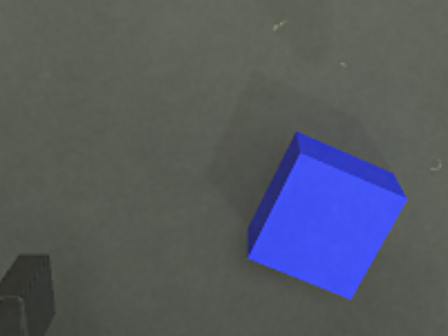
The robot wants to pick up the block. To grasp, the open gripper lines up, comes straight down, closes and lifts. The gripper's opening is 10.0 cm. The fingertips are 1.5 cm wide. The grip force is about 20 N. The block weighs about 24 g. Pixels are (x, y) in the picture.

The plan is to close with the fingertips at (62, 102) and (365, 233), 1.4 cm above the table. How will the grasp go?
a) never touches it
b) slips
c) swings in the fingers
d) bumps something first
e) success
d
